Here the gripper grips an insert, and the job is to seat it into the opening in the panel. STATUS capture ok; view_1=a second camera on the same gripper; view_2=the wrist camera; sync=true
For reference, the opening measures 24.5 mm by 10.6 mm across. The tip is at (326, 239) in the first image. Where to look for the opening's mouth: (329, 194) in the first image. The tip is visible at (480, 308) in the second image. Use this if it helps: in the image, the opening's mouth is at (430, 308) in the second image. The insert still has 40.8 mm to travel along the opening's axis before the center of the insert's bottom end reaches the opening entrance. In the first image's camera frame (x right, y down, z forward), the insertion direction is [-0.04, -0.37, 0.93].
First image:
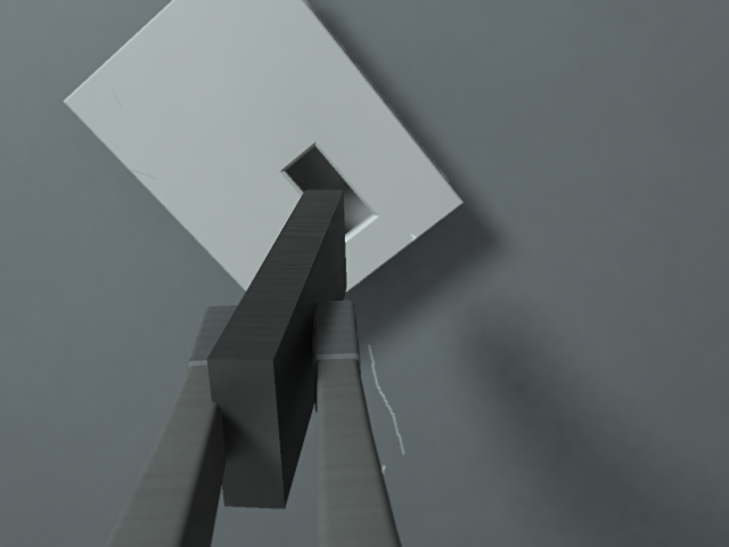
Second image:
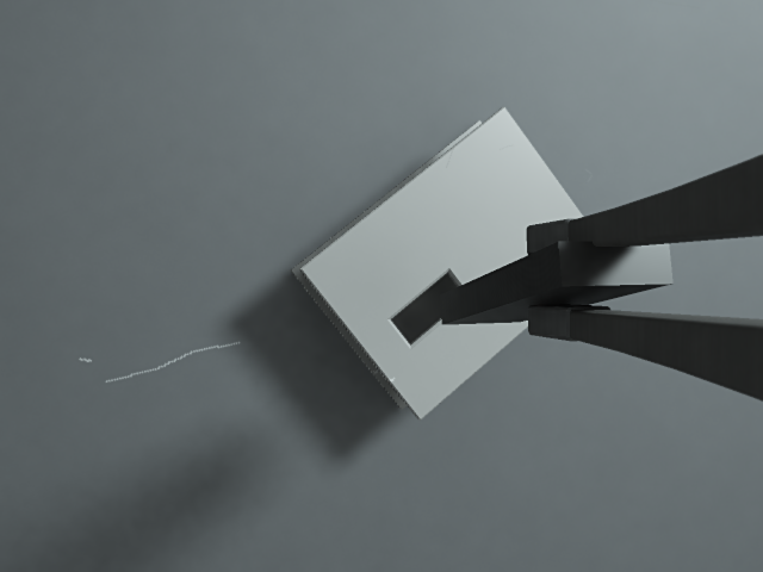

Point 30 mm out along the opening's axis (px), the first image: (331, 230)
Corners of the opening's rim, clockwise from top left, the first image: (284, 172), (315, 146), (374, 216), (343, 240)
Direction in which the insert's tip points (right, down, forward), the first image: [0.10, -0.38, 0.92]
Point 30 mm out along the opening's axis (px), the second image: (461, 311)
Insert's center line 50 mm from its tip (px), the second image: (561, 281)
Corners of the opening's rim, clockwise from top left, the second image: (391, 319), (448, 271), (468, 297), (411, 345)
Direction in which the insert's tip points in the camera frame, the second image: [-0.21, 0.14, 0.97]
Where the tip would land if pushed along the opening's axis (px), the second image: (435, 304)
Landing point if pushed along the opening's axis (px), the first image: (325, 188)
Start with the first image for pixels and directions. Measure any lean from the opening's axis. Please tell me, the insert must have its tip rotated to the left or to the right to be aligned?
To the left.
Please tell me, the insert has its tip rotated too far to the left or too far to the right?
Too far to the right.
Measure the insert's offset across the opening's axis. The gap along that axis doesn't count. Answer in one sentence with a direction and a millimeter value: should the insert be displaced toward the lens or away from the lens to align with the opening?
It should be displaced 1.6 mm away from the lens.
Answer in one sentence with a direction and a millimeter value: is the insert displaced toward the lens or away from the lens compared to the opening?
It is displaced 1.6 mm toward the lens.
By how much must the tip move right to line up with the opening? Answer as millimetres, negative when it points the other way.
1.2
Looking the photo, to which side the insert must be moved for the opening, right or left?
Right
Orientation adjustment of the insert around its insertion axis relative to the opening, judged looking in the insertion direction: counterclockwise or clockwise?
counterclockwise
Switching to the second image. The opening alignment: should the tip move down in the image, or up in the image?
Down
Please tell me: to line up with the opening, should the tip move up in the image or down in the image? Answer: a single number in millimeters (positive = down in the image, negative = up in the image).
1.4
